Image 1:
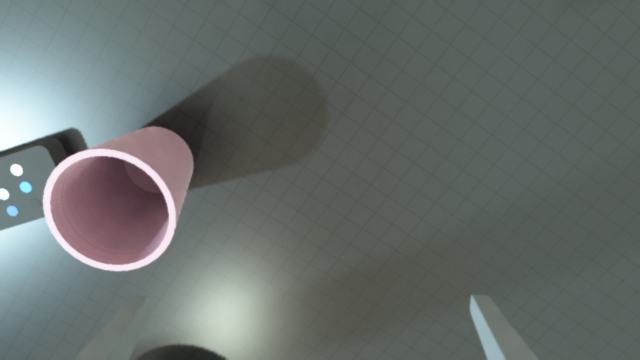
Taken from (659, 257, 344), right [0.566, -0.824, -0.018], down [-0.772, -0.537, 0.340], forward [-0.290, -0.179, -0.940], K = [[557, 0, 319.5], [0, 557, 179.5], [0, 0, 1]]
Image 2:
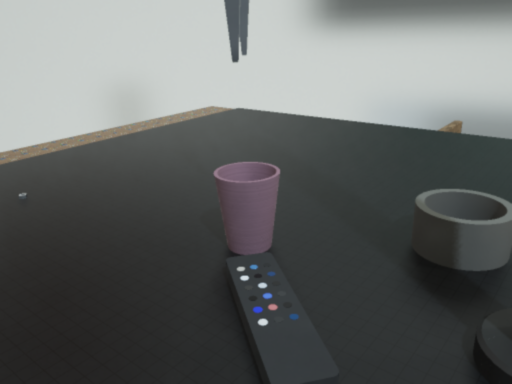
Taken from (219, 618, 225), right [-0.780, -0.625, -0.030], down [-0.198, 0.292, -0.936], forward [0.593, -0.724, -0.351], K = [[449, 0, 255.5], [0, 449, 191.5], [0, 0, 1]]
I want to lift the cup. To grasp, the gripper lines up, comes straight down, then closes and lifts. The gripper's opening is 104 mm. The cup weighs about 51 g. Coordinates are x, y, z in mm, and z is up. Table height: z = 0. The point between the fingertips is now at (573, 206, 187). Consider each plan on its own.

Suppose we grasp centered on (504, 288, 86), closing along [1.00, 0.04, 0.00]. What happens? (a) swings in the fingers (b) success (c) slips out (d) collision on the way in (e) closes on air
e

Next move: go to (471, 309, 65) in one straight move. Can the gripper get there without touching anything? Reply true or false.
false

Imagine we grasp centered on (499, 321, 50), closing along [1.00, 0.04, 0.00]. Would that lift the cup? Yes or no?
No
